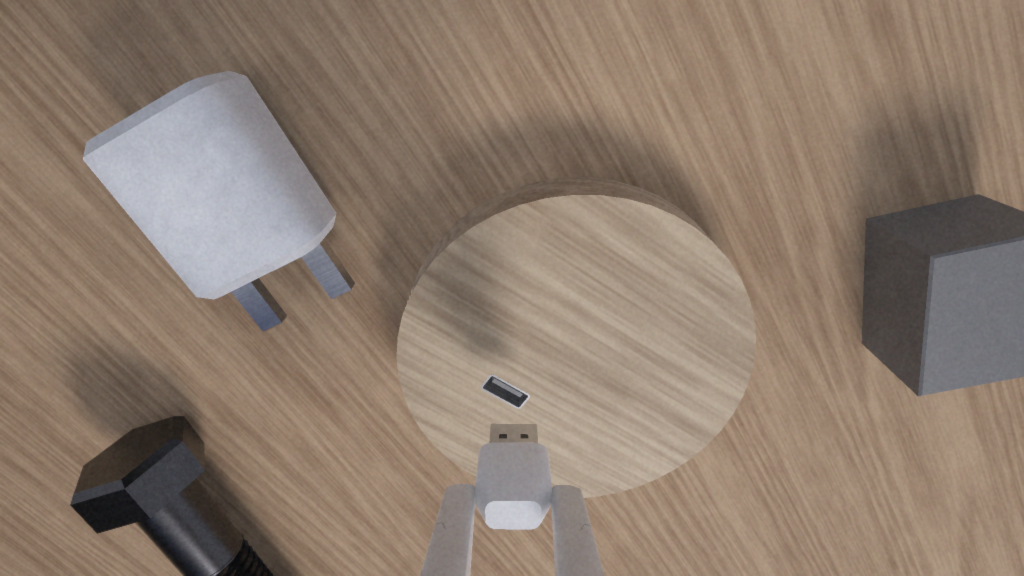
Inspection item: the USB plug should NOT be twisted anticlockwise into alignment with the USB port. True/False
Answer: True
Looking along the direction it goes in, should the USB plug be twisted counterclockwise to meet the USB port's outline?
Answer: No.
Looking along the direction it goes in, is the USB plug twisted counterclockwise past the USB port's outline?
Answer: Yes.
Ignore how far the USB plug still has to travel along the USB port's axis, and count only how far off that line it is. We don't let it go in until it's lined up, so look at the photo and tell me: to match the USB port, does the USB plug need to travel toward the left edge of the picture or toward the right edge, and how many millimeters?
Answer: Toward the left edge, 2.2 mm
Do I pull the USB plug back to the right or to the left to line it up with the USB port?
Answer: left
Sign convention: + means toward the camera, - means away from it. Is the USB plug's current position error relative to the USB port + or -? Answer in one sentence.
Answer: The error is -.
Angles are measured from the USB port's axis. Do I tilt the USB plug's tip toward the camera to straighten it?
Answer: Yes.
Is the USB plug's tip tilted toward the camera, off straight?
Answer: No.
